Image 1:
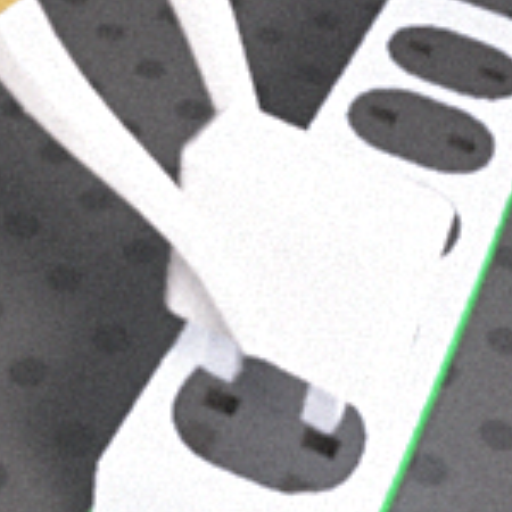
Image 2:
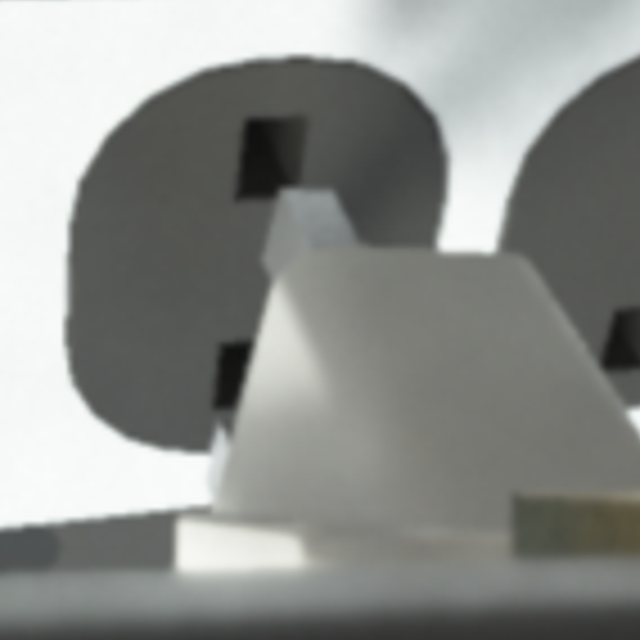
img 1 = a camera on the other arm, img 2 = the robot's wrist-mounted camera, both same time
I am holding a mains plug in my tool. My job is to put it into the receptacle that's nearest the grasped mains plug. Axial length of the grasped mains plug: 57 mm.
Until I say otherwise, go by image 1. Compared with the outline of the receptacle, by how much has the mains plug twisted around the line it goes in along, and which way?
Clockwise, 7°.

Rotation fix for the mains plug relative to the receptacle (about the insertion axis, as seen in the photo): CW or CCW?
CCW

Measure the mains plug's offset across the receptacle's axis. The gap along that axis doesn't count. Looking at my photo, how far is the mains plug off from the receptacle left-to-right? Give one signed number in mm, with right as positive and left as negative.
-1.2 mm

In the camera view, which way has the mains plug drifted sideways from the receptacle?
To the left

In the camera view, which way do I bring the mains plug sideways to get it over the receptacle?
To the right

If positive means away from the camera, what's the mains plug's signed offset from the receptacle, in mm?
-2.2 mm
